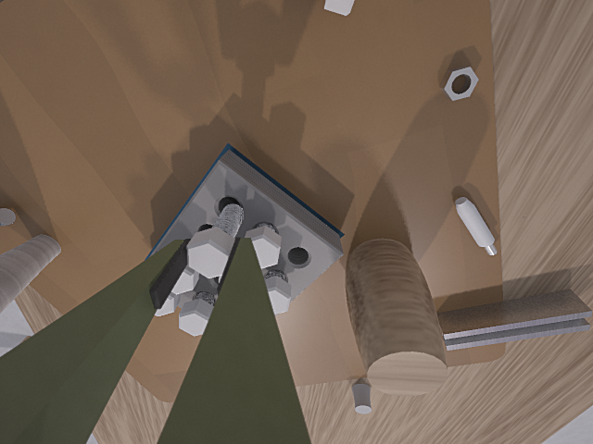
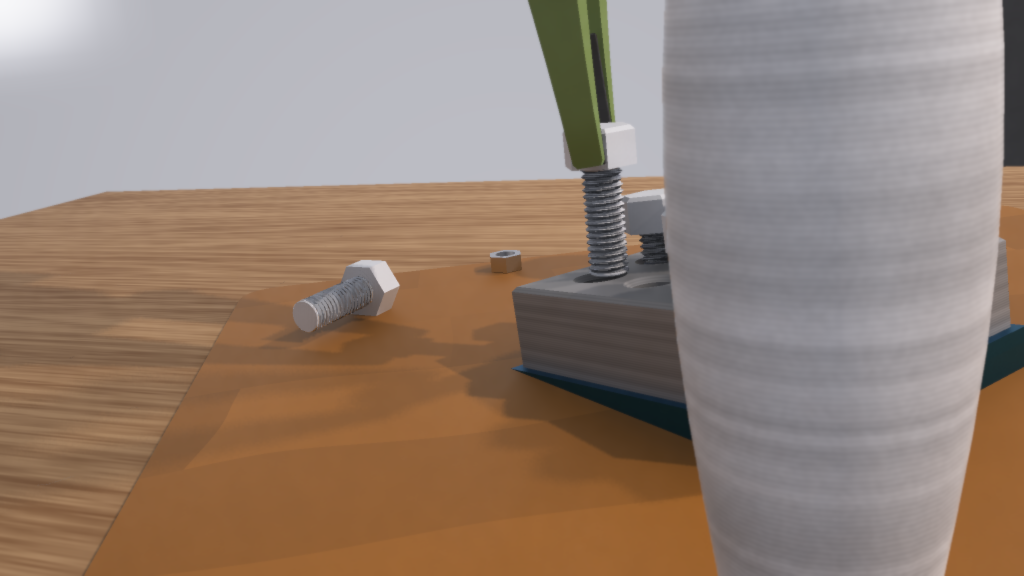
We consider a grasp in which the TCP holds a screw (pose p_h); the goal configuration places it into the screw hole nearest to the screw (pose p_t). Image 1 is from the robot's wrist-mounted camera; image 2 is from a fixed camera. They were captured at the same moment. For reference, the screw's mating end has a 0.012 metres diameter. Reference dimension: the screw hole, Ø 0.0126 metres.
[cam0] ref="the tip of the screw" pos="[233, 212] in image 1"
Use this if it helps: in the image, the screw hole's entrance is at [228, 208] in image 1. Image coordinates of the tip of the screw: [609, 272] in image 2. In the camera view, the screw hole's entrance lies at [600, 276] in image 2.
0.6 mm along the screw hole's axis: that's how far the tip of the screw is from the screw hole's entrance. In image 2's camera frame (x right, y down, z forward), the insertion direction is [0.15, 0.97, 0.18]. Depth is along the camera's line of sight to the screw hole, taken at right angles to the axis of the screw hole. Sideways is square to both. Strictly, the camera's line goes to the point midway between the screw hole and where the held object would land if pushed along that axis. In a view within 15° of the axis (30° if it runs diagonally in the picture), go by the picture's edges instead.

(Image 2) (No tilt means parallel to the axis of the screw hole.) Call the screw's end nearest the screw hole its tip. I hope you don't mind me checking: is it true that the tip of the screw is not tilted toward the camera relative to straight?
Yes
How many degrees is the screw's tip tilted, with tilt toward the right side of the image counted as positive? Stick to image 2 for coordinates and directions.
-3°
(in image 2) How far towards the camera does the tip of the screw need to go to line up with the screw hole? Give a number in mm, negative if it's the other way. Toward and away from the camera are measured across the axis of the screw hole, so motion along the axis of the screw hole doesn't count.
2.2
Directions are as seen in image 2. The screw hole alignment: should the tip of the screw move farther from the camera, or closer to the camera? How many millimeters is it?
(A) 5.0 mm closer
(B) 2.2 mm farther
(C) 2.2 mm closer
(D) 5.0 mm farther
C
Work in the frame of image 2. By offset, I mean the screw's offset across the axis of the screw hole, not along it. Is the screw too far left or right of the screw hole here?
right
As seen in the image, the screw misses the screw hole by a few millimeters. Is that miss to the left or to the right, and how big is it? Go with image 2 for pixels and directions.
To the right, 2.8 mm
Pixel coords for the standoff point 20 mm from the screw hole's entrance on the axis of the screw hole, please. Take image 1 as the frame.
[219, 225]
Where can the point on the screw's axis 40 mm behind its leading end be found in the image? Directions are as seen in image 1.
[210, 257]
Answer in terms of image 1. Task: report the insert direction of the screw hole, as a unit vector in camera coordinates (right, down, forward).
[0.02, -0.45, 0.89]
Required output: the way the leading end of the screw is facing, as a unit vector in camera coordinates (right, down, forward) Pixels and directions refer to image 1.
[0.08, -0.51, 0.86]
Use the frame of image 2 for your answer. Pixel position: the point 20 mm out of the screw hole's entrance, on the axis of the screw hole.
[590, 209]
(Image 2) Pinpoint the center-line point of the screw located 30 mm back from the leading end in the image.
[601, 170]
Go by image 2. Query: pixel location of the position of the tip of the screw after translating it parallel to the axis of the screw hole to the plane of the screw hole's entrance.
[609, 274]
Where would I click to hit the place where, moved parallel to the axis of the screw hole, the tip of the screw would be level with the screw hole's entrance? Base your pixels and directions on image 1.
[234, 212]
